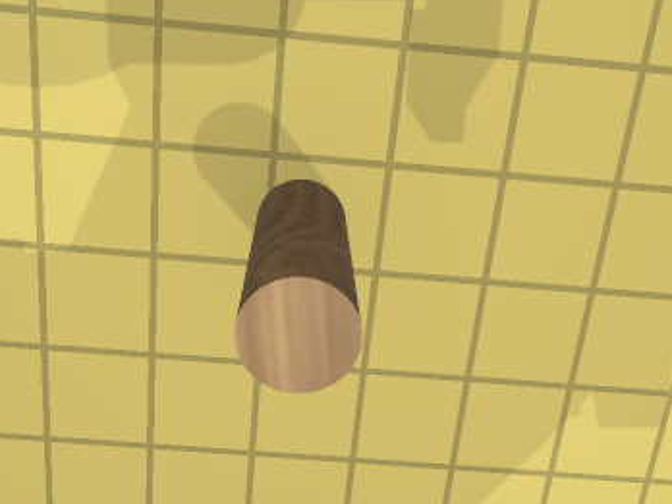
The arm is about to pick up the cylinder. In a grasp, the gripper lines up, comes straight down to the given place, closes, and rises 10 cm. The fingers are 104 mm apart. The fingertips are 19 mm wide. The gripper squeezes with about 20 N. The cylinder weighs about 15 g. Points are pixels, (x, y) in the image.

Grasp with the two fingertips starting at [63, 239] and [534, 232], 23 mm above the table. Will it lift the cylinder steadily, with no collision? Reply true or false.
true
